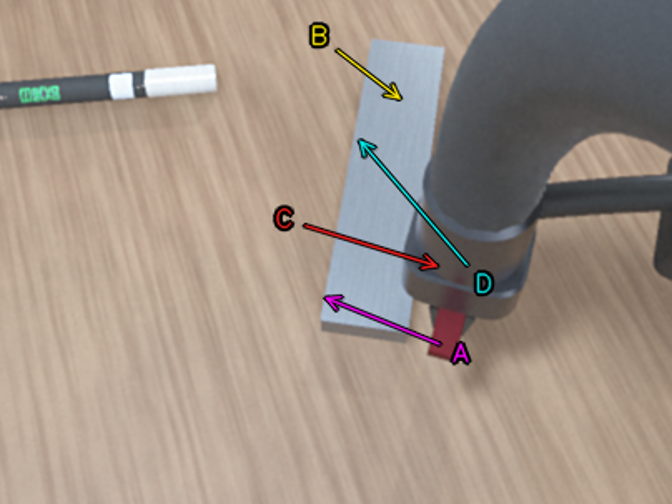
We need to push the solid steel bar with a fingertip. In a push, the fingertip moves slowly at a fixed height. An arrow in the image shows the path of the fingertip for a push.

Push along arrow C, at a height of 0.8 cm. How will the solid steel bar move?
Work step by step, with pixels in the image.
The push goes from (305, 225) to (436, 265).
In the image, it goes mostly right.
The center of mass is at (387, 178).
The push's line passes below the center of mass.
Pushing right, below the center of mass, turns it counterclockwise.
Answer: It slides, and turns counterclockwise by about 35° (seen from above).
